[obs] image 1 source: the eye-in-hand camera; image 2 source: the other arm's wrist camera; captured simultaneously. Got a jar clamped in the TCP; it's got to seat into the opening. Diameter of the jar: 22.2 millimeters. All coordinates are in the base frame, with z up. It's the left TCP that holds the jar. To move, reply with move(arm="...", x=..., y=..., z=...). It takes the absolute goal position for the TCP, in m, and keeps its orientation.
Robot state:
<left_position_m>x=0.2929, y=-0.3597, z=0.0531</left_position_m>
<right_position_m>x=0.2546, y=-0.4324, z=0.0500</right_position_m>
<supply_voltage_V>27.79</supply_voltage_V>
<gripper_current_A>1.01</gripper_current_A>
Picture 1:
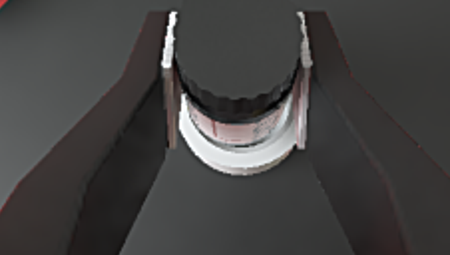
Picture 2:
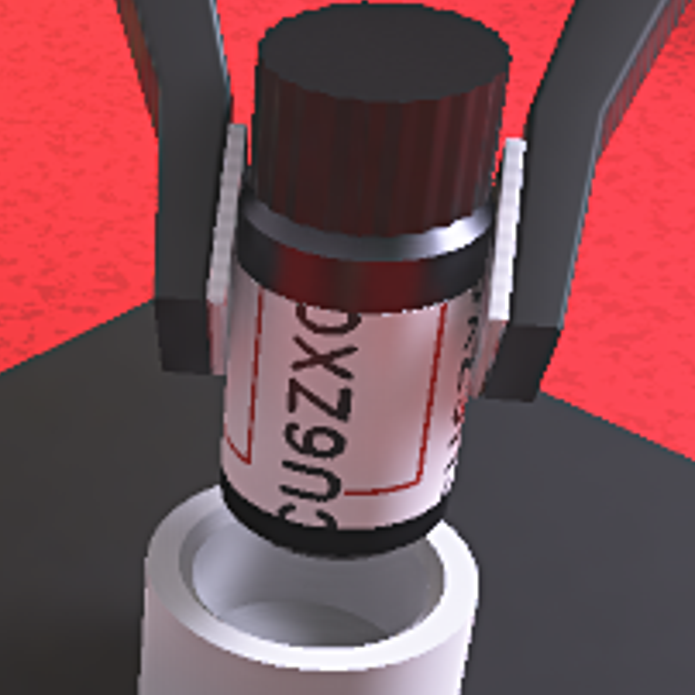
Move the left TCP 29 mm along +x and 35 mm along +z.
move(arm="left", x=0.3219, y=-0.3597, z=0.0881)
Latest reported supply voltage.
27.79 V
